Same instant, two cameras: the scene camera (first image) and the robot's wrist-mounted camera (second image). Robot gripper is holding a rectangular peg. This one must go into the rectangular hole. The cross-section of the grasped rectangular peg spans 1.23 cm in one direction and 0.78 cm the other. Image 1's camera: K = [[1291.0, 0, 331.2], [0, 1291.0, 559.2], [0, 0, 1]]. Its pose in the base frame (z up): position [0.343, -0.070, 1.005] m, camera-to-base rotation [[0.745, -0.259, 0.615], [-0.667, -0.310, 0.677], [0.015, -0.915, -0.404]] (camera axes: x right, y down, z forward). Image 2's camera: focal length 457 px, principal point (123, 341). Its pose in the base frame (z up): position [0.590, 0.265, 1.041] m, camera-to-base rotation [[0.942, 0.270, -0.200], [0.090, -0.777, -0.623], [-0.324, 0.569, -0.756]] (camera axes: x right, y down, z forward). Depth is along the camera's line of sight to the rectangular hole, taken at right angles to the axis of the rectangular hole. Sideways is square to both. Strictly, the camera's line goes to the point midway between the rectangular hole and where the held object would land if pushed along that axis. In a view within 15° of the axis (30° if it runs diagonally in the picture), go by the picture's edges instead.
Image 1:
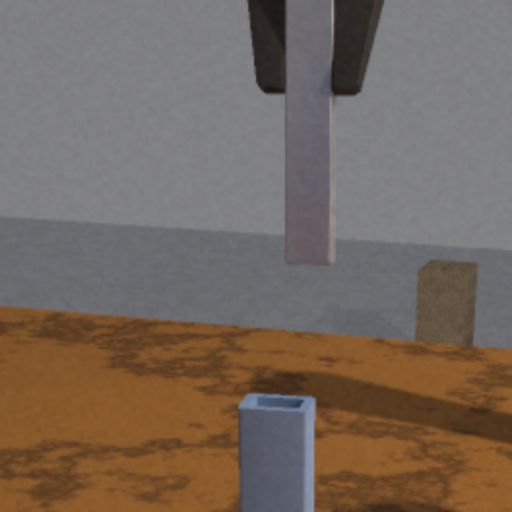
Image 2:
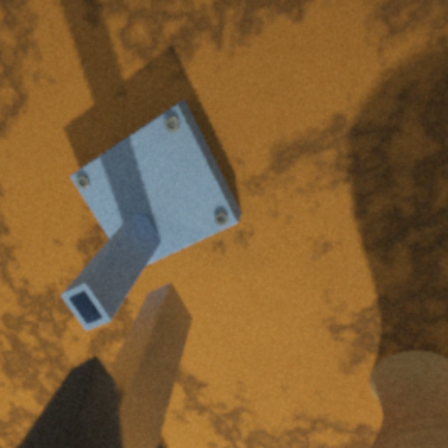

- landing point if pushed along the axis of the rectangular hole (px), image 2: (190, 263)
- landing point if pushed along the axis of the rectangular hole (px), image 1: (309, 356)
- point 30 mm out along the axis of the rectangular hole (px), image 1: (276, 281)
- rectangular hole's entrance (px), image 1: (276, 402)
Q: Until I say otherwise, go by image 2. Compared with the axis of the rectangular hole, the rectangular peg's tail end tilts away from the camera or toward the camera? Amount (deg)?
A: toward, 5°
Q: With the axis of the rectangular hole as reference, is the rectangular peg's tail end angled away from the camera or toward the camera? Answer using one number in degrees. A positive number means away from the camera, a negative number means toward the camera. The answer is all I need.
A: -5
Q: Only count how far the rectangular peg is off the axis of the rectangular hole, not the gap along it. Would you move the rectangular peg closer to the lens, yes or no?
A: No
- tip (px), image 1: (310, 264)
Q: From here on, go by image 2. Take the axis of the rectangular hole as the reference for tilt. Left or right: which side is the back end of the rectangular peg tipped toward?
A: Right
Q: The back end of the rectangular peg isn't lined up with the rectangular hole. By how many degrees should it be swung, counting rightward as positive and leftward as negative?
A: -2°
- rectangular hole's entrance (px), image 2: (85, 307)
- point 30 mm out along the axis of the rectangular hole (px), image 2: (49, 356)
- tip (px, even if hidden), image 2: (170, 305)
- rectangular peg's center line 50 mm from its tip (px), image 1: (311, 66)
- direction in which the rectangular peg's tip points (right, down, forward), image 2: [0.26, -0.52, 0.81]
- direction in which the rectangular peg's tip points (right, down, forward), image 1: [-0.01, 0.95, 0.31]
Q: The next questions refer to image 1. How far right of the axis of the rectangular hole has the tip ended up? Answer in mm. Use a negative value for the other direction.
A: 8.4
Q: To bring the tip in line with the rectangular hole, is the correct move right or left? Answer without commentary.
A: left
